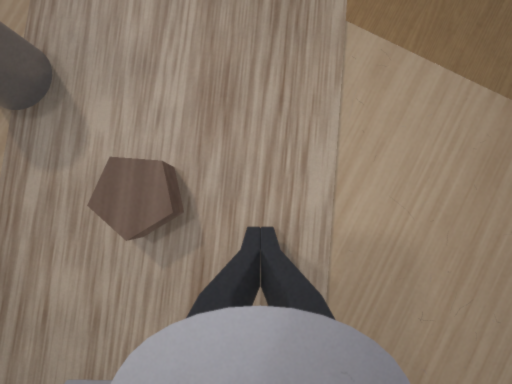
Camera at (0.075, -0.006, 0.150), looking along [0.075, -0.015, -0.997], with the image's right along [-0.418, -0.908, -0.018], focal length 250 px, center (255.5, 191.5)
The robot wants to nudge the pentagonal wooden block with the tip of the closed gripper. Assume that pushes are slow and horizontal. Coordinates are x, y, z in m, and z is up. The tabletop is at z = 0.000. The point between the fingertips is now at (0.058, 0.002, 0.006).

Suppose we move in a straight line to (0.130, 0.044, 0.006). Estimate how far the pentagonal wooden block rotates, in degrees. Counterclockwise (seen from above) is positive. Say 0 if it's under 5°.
34
